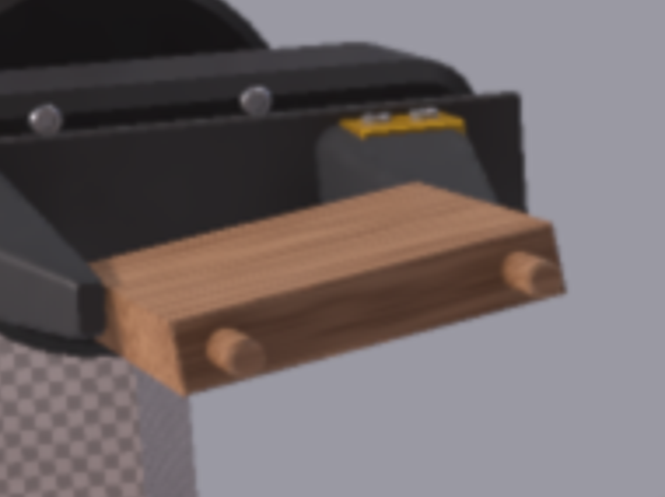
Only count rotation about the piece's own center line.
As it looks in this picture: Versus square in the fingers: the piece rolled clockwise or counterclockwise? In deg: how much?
8° counterclockwise
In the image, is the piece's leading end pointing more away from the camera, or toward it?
toward
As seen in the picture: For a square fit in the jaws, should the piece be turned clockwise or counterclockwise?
clockwise
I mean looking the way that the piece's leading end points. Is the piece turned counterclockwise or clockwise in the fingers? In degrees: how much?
8° clockwise
